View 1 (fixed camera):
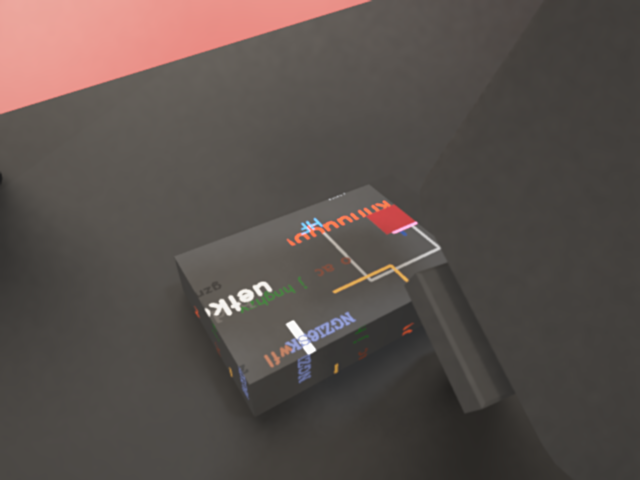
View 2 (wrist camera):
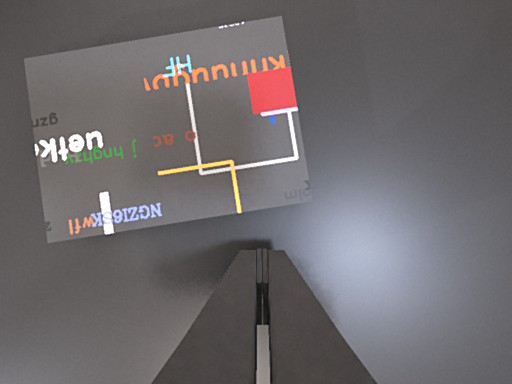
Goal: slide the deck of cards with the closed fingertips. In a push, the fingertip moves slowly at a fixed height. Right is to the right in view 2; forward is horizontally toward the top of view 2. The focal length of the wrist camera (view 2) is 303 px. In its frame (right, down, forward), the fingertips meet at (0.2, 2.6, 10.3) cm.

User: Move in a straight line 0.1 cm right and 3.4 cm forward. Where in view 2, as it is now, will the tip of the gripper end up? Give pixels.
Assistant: (266, 168)

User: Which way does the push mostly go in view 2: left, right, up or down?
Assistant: up

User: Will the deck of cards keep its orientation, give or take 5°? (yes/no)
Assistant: no

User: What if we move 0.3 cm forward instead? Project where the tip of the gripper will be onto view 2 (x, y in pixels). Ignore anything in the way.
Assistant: (262, 258)
